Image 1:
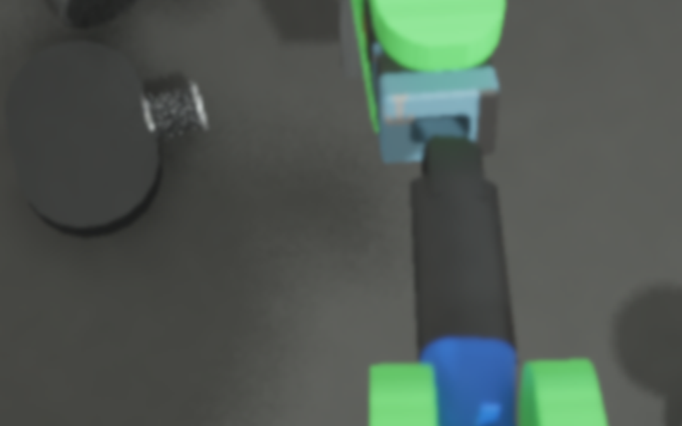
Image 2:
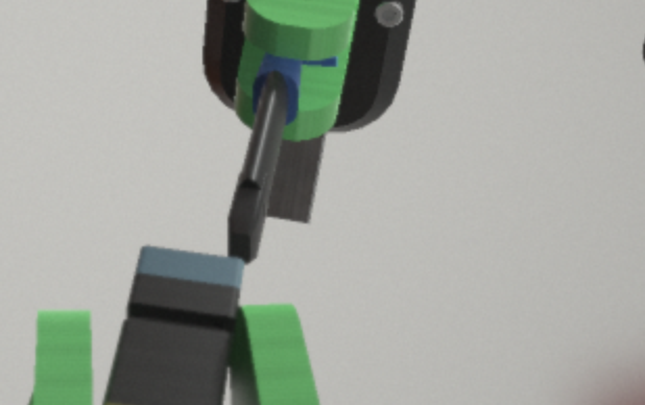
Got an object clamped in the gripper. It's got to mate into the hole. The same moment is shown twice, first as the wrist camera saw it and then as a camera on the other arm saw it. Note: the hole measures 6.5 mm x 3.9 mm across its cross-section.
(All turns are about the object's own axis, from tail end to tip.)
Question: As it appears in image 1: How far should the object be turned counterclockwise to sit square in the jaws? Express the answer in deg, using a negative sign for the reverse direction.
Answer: 6
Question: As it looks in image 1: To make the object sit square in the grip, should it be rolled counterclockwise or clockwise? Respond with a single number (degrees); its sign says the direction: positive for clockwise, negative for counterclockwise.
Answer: -6
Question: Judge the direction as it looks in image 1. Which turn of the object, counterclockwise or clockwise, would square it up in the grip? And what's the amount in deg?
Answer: Counterclockwise, 6 degrees
